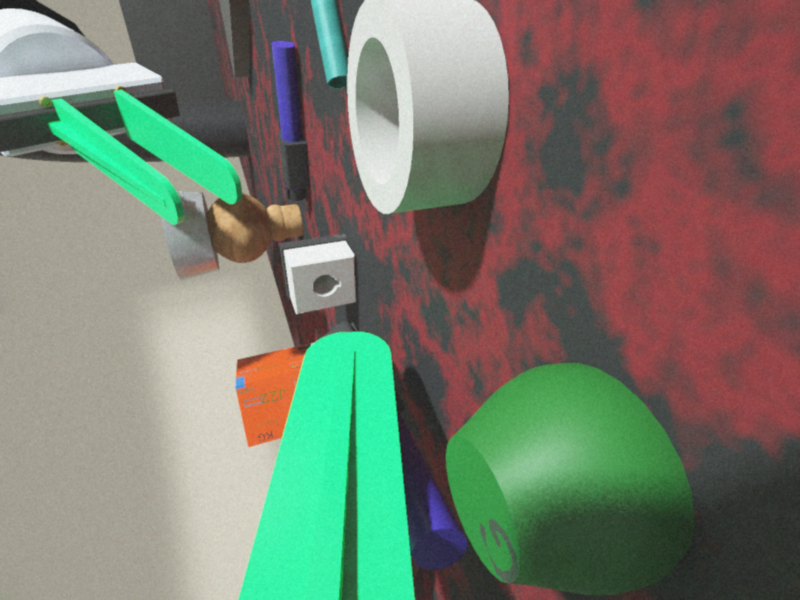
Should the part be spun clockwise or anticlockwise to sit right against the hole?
clockwise

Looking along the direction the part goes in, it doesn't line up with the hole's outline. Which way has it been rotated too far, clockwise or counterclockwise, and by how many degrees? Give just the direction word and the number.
counterclockwise 29

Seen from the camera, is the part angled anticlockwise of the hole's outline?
Yes

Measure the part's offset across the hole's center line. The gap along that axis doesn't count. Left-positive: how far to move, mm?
-1.9 mm

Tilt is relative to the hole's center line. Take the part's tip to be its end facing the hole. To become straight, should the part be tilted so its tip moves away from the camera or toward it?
It should be tilted so its tip moves toward the camera.

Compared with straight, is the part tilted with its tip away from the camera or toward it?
It's tilted with its tip away from the camera.

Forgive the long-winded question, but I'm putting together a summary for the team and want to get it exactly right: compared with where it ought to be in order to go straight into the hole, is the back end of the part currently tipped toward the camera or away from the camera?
Toward
